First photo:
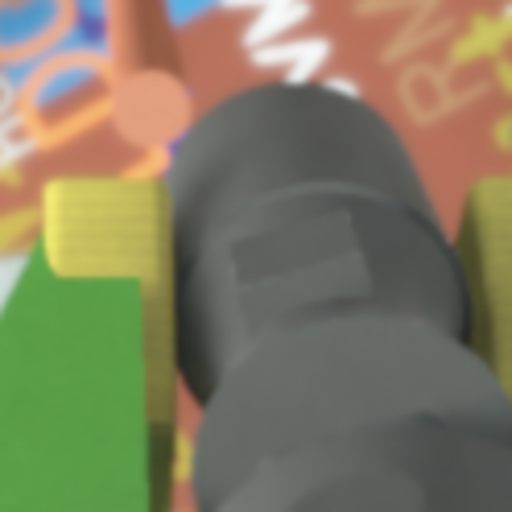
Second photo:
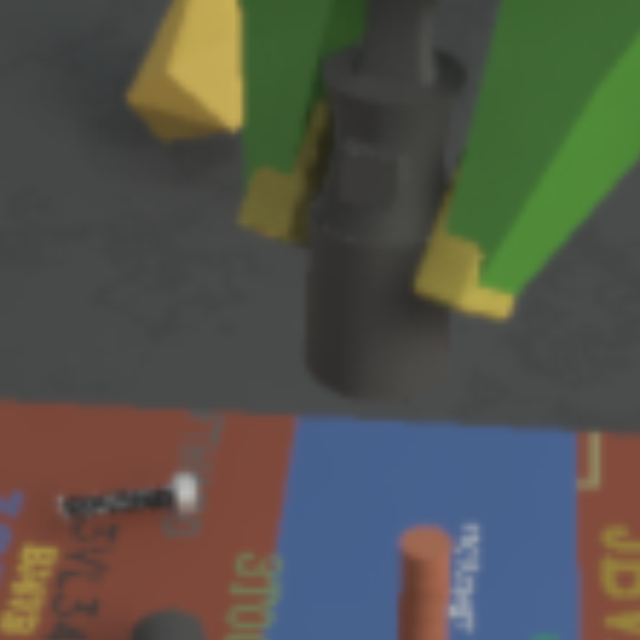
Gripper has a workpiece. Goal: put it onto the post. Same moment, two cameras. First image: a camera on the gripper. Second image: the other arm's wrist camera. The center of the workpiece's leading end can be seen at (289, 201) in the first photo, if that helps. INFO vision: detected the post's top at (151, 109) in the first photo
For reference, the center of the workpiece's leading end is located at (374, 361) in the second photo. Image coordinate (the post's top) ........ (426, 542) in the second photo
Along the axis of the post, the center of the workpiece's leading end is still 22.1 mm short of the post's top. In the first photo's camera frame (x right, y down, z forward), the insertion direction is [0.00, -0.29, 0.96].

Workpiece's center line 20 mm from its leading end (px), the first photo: (321, 330)
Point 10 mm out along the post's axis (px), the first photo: (156, 145)
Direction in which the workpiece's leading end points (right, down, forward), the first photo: [0.02, -0.34, 0.94]
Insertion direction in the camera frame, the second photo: [0.00, 0.77, 0.64]
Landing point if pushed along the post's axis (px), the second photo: (371, 515)
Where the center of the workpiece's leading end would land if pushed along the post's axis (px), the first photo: (258, 114)
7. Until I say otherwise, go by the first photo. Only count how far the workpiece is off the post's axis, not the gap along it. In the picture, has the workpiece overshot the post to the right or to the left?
It has overshot to the right.
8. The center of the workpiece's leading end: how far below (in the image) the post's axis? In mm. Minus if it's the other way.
0
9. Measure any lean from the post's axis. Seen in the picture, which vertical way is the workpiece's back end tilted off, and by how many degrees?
Down, 3°
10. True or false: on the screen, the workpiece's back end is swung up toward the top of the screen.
False
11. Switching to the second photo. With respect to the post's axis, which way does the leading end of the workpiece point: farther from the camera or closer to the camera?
Closer
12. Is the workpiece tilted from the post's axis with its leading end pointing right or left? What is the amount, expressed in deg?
2° left
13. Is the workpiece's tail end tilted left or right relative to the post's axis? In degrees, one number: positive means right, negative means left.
2
